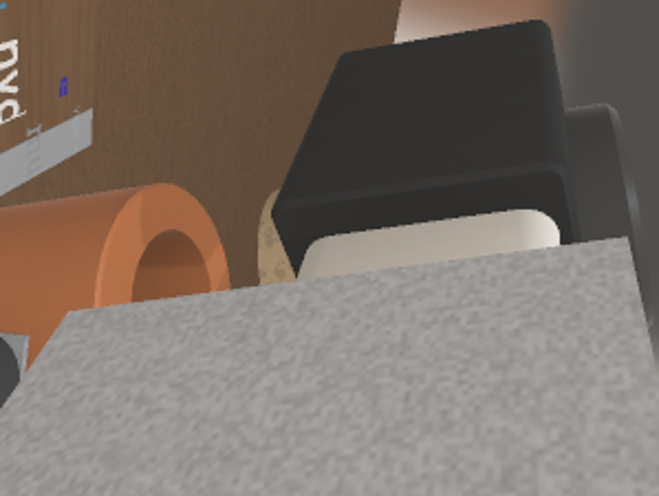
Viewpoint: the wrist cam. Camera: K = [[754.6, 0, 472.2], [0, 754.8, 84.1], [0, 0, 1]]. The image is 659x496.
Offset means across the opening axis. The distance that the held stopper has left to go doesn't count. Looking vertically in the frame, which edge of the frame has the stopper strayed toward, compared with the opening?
The top edge
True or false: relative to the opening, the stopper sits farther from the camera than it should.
False
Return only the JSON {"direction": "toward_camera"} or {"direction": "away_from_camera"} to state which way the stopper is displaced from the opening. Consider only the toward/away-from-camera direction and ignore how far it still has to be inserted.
{"direction": "toward_camera"}
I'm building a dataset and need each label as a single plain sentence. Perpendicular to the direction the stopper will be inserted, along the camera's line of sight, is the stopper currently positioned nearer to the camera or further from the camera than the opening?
It is positioned nearer to the camera.
